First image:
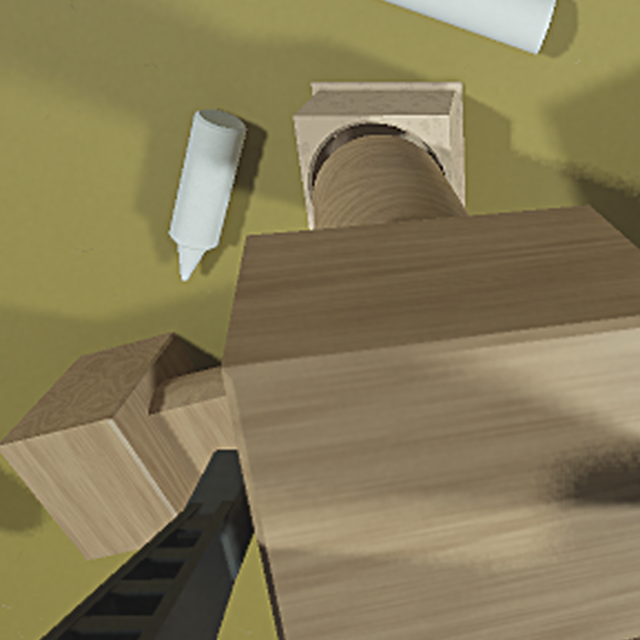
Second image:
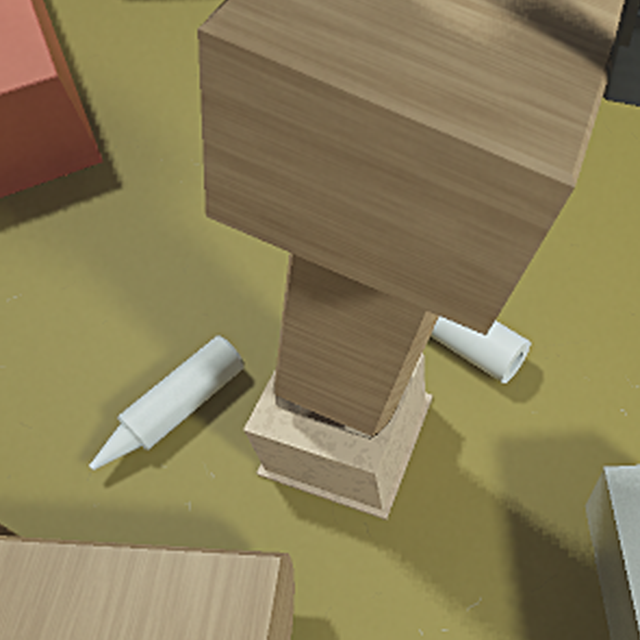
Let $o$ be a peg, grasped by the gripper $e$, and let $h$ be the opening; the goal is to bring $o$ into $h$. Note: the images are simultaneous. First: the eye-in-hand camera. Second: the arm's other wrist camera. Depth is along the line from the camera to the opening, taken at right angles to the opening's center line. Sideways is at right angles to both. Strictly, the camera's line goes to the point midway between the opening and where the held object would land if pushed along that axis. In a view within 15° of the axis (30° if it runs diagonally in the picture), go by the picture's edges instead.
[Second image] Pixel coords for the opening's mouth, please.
(336, 389)

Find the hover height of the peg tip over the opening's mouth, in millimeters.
6 mm

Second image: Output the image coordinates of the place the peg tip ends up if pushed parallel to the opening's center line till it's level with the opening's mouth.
(340, 395)

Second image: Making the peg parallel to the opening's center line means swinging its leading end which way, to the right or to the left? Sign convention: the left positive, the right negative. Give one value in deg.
-13

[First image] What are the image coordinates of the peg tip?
(381, 201)

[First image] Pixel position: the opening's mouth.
(377, 189)

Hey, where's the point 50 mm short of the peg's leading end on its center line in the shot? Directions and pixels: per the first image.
(403, 269)

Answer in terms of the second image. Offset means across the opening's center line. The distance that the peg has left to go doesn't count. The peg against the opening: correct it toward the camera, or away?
away

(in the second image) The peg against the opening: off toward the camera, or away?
toward the camera

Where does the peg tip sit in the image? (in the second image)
(337, 385)

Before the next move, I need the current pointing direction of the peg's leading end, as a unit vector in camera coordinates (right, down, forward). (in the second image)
[-0.21, 0.54, 0.82]

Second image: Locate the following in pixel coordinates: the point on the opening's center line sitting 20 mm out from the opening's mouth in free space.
(328, 357)

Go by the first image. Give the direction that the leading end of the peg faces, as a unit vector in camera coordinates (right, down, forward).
[-0.25, -0.43, 0.87]

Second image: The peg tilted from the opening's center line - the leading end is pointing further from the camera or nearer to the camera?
further

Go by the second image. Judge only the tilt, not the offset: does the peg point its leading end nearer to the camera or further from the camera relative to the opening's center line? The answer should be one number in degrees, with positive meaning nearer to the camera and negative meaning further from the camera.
-6

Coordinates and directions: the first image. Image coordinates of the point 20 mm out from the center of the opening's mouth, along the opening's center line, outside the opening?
(366, 215)

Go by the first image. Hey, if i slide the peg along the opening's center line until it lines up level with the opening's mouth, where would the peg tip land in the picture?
(384, 194)

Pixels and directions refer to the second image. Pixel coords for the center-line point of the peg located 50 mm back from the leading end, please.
(363, 296)

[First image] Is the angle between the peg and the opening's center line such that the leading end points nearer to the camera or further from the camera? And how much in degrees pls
further, 9 degrees

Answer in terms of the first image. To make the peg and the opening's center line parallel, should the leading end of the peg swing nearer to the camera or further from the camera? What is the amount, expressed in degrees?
nearer, 9 degrees
